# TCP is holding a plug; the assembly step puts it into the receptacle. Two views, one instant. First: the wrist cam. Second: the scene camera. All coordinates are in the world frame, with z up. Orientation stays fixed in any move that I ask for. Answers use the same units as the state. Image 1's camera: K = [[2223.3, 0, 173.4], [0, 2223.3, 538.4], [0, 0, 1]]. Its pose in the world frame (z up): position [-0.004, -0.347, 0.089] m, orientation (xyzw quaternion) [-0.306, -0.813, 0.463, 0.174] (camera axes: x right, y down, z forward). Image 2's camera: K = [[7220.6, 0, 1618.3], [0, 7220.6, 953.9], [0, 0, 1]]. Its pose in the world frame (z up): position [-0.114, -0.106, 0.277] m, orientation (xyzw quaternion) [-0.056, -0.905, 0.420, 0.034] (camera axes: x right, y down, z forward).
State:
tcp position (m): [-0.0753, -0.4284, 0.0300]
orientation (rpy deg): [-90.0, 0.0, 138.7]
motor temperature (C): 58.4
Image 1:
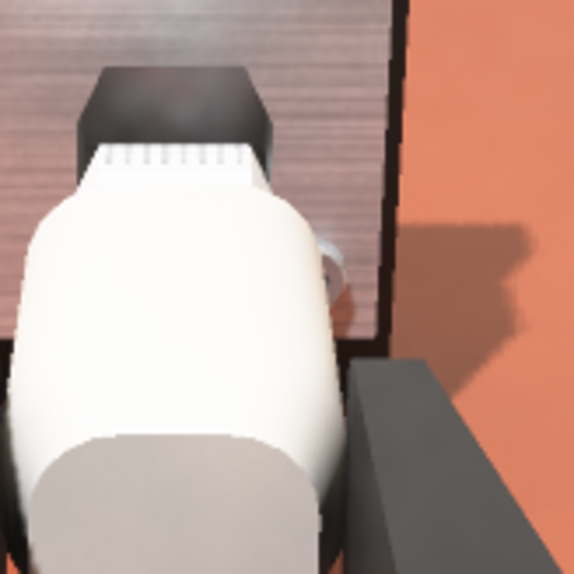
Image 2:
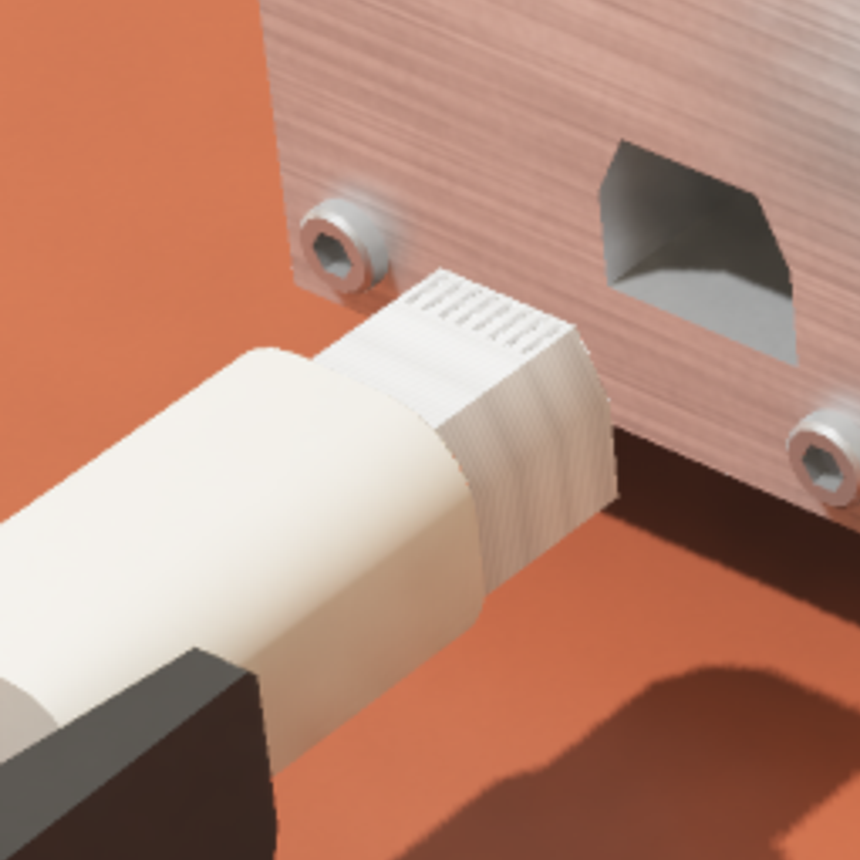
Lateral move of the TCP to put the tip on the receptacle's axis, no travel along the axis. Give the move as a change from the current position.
[0.0000, 0.0000, -0.0001]
